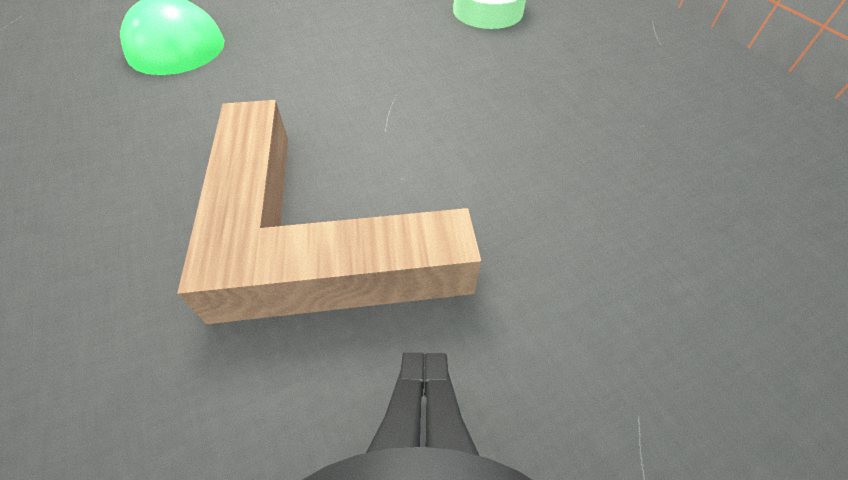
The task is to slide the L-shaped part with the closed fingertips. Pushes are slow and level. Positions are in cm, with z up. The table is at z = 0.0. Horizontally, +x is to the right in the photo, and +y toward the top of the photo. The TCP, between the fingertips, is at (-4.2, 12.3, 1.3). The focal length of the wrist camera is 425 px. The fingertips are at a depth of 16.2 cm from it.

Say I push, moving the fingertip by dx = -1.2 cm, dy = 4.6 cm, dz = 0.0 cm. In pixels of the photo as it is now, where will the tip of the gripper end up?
(396, 259)

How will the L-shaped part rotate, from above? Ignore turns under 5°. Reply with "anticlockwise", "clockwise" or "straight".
anticlockwise
